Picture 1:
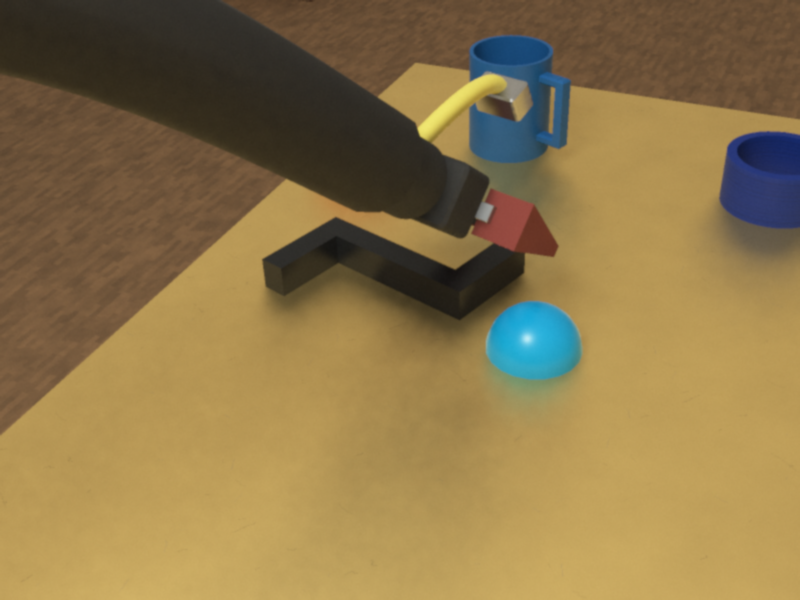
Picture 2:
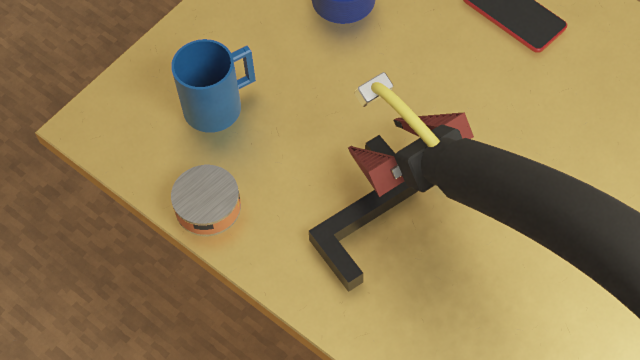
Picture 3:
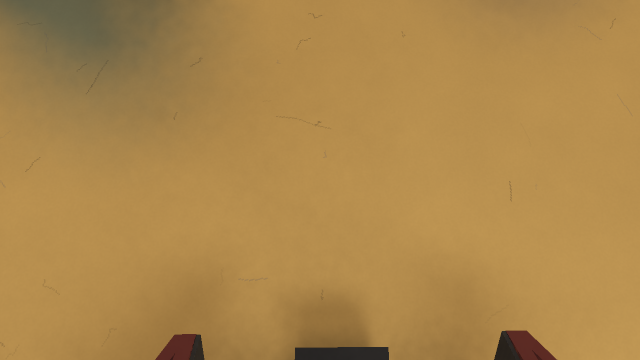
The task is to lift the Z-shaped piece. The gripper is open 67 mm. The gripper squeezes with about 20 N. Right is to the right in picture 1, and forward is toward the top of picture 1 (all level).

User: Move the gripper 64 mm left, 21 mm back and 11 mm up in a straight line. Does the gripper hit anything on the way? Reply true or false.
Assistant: false
